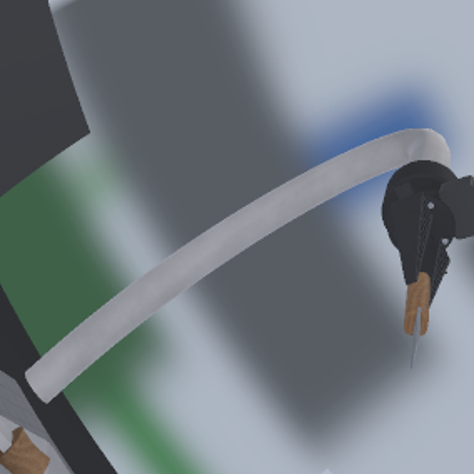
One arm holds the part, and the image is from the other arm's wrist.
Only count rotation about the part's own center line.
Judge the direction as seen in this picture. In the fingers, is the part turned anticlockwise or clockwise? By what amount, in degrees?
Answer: Clockwise, 31°
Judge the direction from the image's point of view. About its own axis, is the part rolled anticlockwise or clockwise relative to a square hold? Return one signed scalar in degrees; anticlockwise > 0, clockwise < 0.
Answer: -31
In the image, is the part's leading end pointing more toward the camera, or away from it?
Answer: Toward
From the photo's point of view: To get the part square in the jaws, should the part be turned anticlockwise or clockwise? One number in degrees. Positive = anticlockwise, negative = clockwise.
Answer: 31
